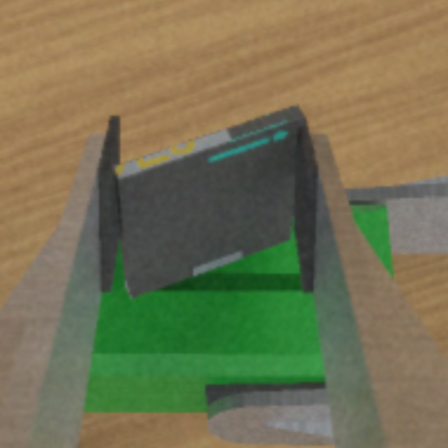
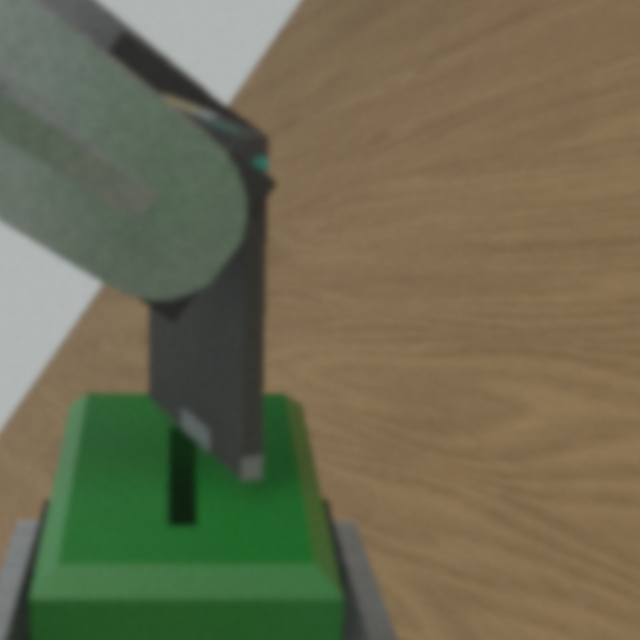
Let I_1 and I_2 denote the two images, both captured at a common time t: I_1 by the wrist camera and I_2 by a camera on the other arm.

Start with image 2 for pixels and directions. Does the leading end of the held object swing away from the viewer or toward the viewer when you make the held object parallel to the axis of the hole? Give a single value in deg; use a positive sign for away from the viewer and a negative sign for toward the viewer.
0

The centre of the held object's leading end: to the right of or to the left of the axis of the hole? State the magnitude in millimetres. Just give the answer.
right, 1.9 mm

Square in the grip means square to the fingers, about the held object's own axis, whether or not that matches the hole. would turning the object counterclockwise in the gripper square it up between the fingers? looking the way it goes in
no

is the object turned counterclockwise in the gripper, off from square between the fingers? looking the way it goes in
yes

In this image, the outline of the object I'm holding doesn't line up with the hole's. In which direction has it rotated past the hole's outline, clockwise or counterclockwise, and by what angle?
Counterclockwise, 22°.

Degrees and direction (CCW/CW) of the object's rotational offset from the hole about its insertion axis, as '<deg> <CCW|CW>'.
22 CCW

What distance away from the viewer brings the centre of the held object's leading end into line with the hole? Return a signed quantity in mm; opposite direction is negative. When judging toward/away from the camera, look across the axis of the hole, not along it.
-4.4

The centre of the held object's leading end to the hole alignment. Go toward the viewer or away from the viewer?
toward

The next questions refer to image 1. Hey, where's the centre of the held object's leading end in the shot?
(208,263)

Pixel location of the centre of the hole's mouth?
(240,282)

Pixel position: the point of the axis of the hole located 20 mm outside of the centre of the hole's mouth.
(244,212)

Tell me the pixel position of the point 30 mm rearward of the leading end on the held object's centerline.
(210,149)

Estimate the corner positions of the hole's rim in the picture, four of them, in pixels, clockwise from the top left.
(152,272), (327,273), (328,291), (151,291)

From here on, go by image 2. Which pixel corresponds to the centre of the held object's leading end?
(201,436)

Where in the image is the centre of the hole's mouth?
(182,472)

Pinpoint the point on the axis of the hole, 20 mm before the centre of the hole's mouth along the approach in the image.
(182,273)

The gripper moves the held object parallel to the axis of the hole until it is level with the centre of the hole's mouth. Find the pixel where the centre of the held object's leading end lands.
(201,455)

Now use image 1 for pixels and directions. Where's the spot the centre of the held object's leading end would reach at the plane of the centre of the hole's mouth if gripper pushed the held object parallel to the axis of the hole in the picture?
(208,269)

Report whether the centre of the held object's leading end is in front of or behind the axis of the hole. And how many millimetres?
behind, 1.7 mm

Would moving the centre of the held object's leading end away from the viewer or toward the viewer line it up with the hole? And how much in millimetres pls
toward, 1.7 mm
